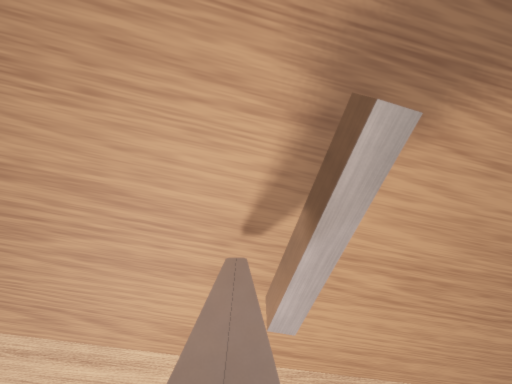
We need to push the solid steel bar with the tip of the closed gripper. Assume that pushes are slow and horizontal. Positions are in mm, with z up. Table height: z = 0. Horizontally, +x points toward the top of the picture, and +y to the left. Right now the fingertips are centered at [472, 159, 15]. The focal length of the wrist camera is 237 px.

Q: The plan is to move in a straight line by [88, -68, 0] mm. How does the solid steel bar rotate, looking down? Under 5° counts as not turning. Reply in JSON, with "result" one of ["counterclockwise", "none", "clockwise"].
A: {"result": "clockwise"}

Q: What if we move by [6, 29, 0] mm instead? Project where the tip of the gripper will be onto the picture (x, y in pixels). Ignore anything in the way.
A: [190, 253]

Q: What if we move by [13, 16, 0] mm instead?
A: [211, 245]
